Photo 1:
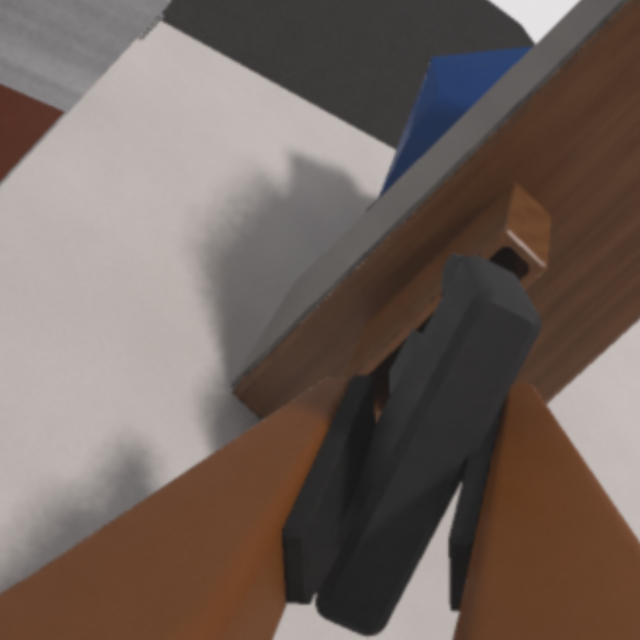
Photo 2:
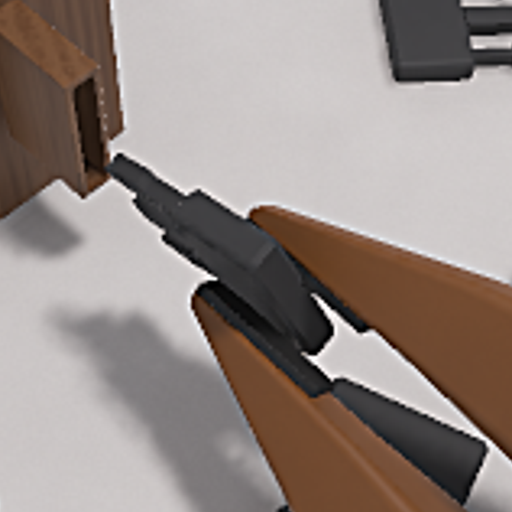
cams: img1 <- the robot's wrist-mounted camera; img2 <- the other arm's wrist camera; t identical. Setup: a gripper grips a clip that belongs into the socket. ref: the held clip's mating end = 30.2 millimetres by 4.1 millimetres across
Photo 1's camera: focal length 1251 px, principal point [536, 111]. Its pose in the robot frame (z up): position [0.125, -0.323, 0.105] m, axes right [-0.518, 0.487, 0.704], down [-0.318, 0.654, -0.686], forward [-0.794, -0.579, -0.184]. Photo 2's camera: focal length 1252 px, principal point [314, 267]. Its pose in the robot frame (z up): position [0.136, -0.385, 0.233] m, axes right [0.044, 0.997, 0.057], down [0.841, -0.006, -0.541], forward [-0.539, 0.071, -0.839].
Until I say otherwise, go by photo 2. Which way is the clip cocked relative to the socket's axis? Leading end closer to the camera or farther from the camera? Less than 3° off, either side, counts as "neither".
Farther

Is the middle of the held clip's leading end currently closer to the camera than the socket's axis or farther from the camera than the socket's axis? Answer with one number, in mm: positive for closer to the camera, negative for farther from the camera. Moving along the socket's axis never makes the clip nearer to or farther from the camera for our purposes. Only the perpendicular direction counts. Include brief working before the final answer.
Photo 2: leading end at [144, 200], socket at [90, 136]
Photo 1: leading end at [415, 357], socket at [441, 330]
Let g be the gap along the axis, d the offset away from photo 2's camera, and s the offset downward in photo 2
s ≈ 2.5 mm
In photo 2 it looks 14.7 mm out along the axis: 0.85 g + 0.52 d = 14.7
In photo 1 it looks 3.9 mm out along the axis: 0.4 g + 0.91 d - 0.08 s = 3.9
Solving: g = 19.9 mm, d = -4.2 mm
Answer: 4.2

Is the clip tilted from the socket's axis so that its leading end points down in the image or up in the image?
Down

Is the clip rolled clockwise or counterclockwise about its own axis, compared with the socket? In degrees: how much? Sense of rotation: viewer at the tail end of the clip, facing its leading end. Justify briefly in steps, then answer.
Across its leading end, its midline runs from [136, 208] to [151, 191]
Matched to the socket, that would run from [135, 206] to [152, 193]
So it's rolled about 16° counterclockwise
Answer: 16° counterclockwise

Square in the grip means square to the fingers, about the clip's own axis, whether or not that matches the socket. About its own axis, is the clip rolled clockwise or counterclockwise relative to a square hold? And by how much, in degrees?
27° clockwise

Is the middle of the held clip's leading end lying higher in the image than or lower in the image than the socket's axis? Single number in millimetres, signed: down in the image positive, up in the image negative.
2.5

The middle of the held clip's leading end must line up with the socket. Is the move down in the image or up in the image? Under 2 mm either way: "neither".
Up
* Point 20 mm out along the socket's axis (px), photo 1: [423, 394]
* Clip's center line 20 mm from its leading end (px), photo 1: [421, 404]
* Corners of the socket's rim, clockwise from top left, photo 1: [351, 390], [506, 242], [533, 268], [378, 414]
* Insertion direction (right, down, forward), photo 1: [0.04, -0.22, 0.97]
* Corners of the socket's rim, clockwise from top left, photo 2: [71, 89], [93, 74], [107, 177], [88, 192]
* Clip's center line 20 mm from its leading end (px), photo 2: [217, 250]
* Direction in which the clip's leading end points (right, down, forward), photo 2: [-0.72, -0.46, 0.52]
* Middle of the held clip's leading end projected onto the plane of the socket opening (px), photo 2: [73, 138]
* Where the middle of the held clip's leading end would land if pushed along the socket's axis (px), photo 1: [434, 297]

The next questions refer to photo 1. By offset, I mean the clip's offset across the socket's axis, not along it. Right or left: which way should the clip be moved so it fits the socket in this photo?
right

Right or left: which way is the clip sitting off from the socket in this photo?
left
